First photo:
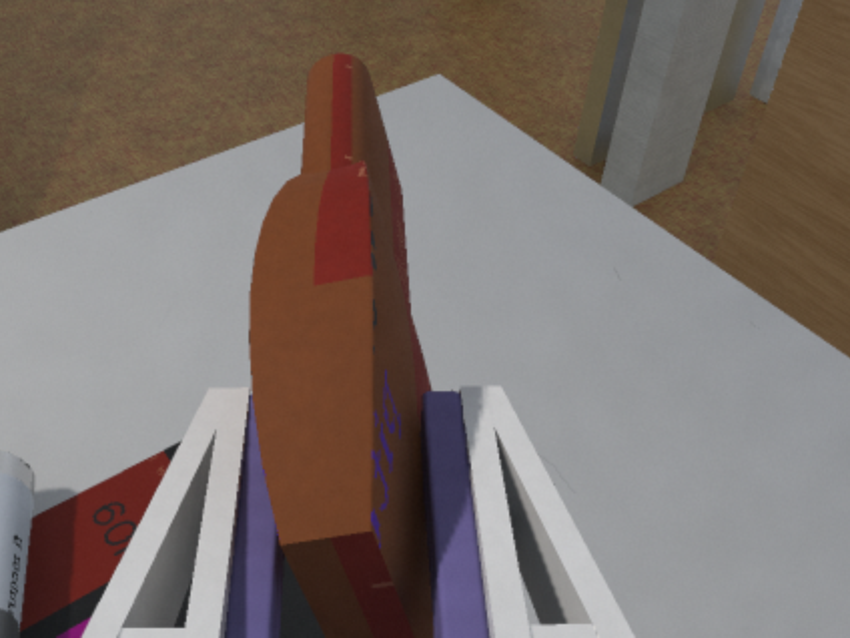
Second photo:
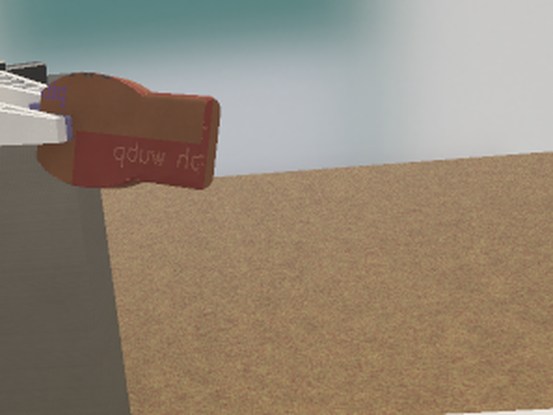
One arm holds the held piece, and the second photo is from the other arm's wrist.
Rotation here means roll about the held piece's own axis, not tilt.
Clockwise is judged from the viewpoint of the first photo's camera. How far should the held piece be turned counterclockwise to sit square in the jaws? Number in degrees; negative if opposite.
-14
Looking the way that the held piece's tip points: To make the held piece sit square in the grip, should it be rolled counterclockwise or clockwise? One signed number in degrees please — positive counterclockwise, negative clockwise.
-14
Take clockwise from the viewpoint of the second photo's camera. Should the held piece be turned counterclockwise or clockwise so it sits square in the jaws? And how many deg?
counterclockwise, 14 degrees
